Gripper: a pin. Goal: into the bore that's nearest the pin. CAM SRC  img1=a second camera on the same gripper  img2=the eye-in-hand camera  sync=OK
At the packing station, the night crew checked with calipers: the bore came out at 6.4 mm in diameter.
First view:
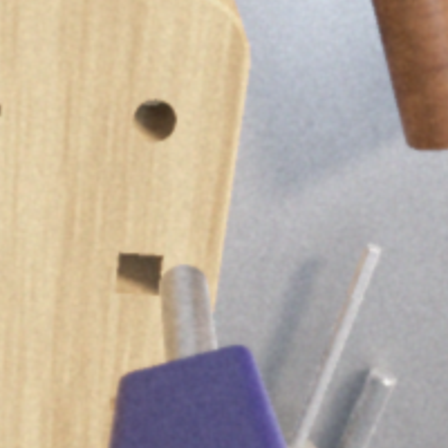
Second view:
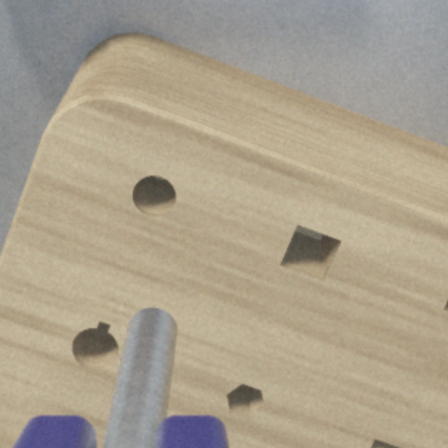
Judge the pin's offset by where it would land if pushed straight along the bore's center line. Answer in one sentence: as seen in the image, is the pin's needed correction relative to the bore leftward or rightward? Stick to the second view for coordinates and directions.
Its needed correction is leftward.
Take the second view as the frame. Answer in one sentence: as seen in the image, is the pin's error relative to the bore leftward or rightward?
Its error is rightward.
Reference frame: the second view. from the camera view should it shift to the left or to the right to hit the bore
to the left
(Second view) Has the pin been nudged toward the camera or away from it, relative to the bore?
Toward it
